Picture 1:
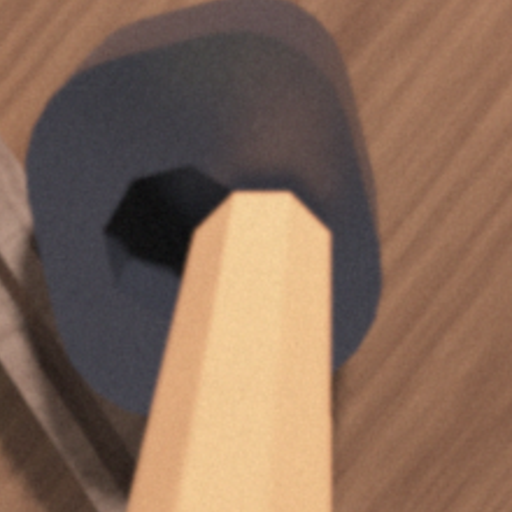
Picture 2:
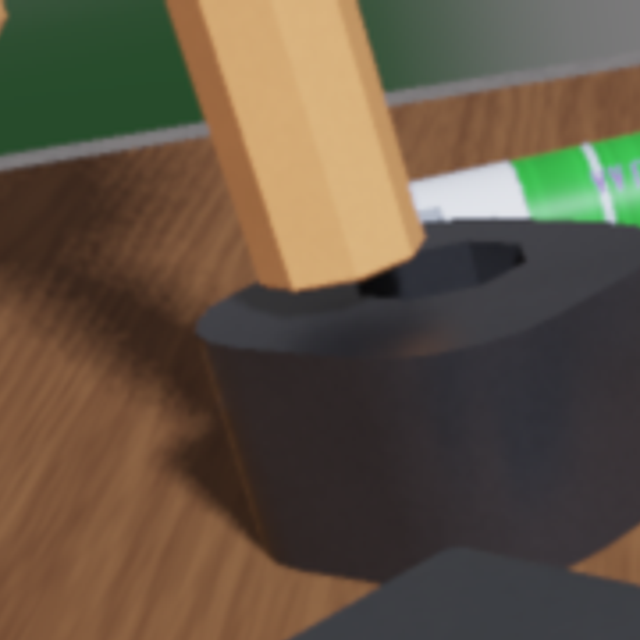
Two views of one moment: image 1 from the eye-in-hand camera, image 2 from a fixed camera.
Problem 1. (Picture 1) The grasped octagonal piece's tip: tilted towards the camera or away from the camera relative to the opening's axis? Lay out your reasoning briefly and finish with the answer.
If it were straight, the grasped octagonal piece would be seen about 22° from end-on
It's seen about 25° from end-on
Its rear end leans 25 - 22 = 3° away from the camera, so its tip points towards the camera
So: towards
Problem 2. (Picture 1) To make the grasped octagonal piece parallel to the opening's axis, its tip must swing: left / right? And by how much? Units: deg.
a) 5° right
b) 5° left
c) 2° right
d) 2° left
c
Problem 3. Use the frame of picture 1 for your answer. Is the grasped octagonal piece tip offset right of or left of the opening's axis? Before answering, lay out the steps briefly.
Tip at (262, 258), opening at (178, 242)
Gap along the axis ≈ 3.2 mm
Pushed straight in, it lands at (264, 246)
Its miss has a component of 84.2 px right
Scale that way ≈ 9.91 px/mm
Offset = 84.2 / 9.91 = 8.5 mm
So: right
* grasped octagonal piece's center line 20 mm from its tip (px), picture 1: (249, 370)
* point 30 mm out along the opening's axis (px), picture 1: (124, 395)
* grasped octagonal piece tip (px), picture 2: (344, 264)
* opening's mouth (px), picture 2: (440, 269)
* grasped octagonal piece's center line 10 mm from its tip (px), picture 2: (306, 144)
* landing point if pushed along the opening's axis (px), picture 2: (354, 301)
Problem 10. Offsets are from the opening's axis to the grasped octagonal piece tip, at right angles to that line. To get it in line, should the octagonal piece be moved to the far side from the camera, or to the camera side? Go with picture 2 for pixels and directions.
To the far side from the camera, 4.1 mm.
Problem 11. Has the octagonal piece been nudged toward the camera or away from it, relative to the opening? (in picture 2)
Toward it
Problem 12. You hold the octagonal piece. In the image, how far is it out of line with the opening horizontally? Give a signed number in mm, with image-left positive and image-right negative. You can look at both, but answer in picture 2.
+7.7 mm
